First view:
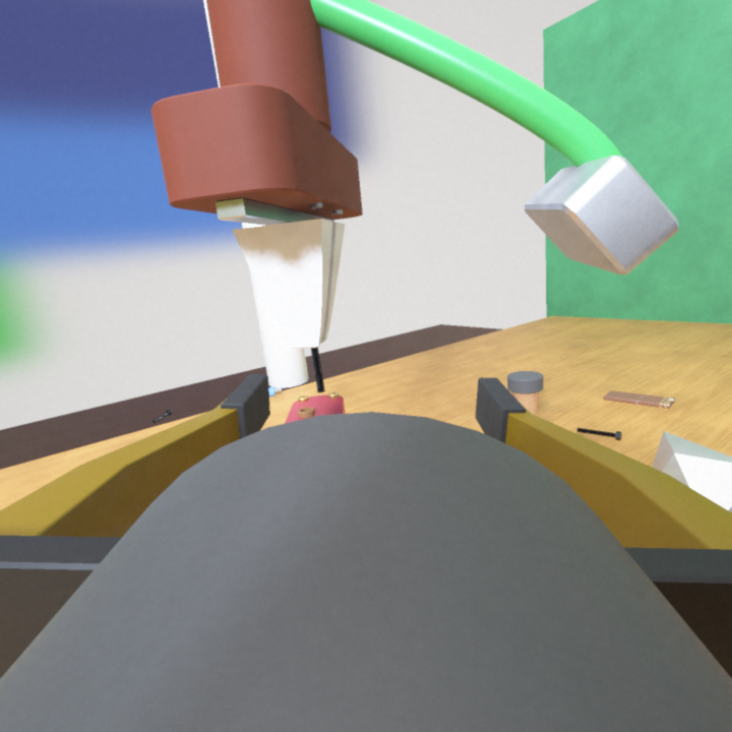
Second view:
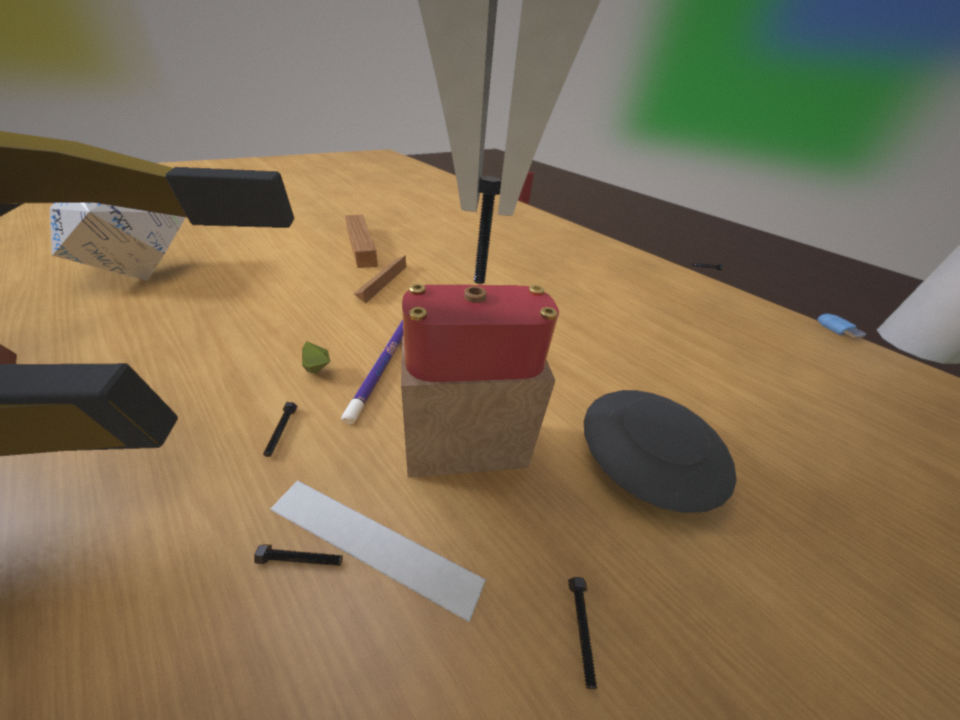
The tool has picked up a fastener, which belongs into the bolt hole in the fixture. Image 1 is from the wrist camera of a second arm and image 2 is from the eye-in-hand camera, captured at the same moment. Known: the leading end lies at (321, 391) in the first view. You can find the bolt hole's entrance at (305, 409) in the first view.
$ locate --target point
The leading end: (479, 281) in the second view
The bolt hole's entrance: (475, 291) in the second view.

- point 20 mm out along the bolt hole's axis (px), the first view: (300, 370)
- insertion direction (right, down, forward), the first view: [0.11, 0.97, 0.24]
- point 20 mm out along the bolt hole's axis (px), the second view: (480, 237)
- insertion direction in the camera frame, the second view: [-0.09, 0.76, 0.64]
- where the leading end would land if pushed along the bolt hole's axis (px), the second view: (477, 303)
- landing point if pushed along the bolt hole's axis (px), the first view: (323, 408)
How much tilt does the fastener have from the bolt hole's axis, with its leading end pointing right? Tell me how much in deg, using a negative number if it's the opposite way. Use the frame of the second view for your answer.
-1
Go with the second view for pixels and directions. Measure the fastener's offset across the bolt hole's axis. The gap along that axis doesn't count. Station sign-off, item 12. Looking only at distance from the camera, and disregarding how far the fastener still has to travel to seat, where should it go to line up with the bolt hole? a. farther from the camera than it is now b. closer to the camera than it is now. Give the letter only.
a
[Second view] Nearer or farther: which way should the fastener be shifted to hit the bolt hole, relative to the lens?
Farther
